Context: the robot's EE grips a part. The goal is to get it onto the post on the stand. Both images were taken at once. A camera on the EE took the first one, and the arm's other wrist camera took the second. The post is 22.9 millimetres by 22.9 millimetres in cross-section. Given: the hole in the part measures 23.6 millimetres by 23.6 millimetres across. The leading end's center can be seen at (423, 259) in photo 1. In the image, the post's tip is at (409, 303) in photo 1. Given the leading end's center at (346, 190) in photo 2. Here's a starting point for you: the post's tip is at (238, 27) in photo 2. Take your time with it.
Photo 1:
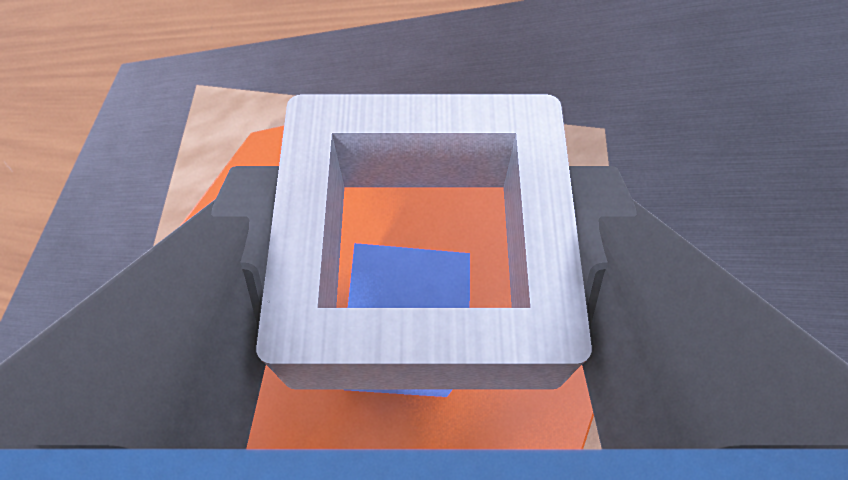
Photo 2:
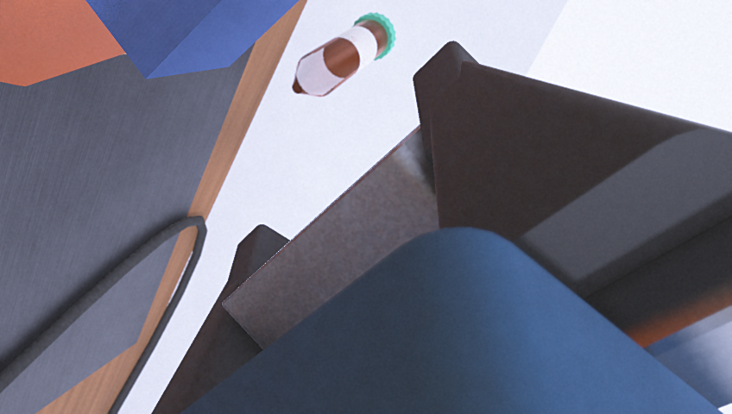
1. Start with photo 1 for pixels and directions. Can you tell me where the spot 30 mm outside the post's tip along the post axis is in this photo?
(429, 232)
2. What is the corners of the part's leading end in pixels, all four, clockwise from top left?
(306, 152), (541, 152), (566, 389), (281, 389)
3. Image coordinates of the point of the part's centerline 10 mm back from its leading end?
(423, 227)
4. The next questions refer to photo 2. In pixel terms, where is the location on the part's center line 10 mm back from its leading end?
(389, 238)
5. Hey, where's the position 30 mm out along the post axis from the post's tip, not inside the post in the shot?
(351, 183)
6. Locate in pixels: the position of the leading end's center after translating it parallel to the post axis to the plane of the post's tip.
(225, 25)
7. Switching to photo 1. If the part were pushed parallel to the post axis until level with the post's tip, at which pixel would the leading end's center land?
(405, 325)
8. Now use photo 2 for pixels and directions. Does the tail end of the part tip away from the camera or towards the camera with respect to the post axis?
Towards
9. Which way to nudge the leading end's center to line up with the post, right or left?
Right
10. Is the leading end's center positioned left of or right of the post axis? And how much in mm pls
1.4 mm left
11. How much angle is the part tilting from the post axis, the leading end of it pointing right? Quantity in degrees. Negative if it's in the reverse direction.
-6
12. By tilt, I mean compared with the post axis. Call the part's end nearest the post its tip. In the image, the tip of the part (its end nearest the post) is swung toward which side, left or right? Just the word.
left
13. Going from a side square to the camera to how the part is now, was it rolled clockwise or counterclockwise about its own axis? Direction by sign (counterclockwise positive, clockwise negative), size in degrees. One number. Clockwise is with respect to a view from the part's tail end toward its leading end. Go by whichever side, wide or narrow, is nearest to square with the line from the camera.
+28
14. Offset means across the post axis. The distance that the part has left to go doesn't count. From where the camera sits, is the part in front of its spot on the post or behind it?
in front
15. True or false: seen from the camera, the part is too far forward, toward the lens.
True
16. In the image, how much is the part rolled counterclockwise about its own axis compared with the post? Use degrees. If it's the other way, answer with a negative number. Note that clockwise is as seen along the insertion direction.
+2
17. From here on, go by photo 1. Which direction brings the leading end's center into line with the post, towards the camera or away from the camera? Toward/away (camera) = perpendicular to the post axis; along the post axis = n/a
Away
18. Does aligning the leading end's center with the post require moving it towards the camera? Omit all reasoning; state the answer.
No
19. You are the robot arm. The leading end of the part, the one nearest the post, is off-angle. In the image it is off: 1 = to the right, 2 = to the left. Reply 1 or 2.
1
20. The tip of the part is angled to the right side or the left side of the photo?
It is angled to the right side.
